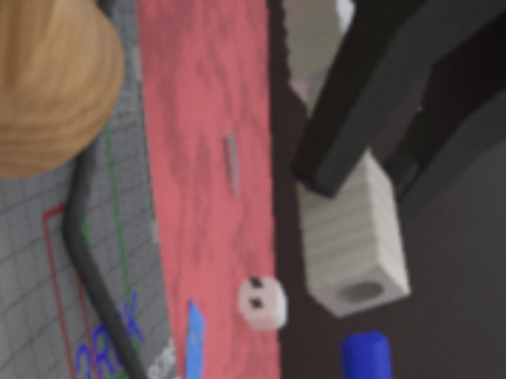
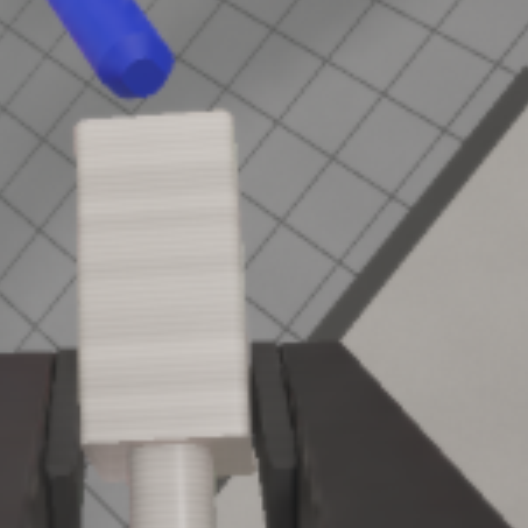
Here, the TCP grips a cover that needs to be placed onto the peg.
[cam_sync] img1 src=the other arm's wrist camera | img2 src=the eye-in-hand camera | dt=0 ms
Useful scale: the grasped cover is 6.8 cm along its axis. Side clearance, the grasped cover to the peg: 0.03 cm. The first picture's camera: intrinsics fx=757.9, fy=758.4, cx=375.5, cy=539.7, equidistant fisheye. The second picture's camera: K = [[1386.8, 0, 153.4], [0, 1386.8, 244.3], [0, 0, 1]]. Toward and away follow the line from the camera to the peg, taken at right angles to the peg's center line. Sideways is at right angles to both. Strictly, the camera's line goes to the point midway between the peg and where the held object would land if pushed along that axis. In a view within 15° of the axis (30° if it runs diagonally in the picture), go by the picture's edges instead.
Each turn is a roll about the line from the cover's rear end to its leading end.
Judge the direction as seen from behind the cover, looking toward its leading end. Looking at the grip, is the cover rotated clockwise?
no
